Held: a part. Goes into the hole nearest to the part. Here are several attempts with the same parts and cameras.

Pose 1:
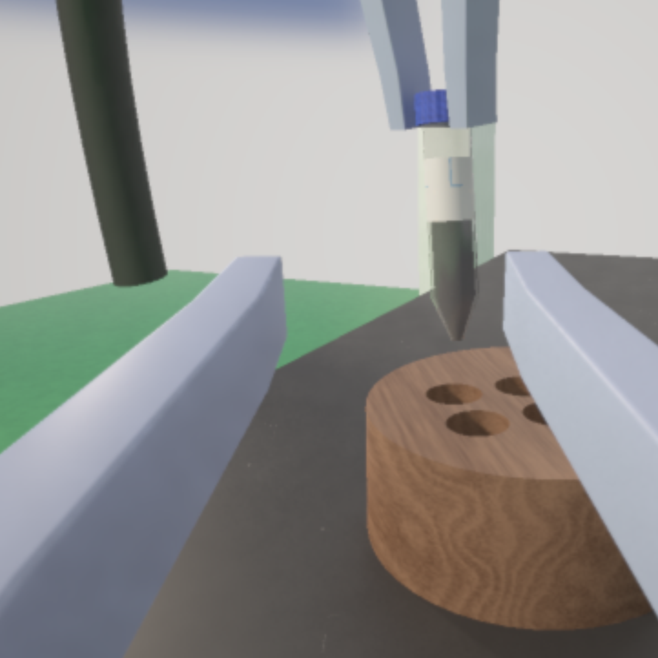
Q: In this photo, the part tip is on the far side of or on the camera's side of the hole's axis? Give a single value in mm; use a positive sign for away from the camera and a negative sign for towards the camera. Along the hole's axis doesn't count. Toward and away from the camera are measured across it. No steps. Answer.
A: 1.7
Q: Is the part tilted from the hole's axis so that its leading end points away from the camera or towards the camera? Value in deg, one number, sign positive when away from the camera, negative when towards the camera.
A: -3
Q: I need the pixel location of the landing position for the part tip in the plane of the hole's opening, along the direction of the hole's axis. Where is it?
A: (457, 392)

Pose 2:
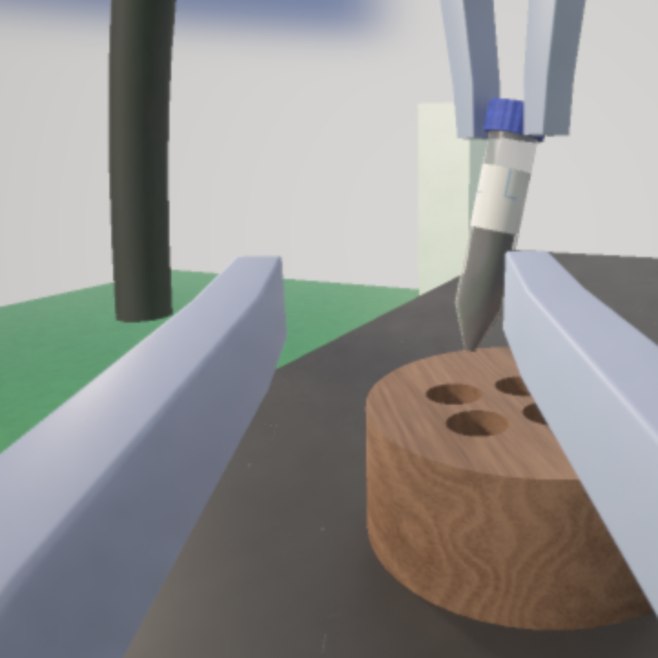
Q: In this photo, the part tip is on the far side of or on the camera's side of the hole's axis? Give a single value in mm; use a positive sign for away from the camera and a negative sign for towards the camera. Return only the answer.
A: -3.5
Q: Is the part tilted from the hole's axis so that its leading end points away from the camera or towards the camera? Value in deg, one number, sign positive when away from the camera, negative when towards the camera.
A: -5
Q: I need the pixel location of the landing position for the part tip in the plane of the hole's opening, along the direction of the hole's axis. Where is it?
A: (469, 397)
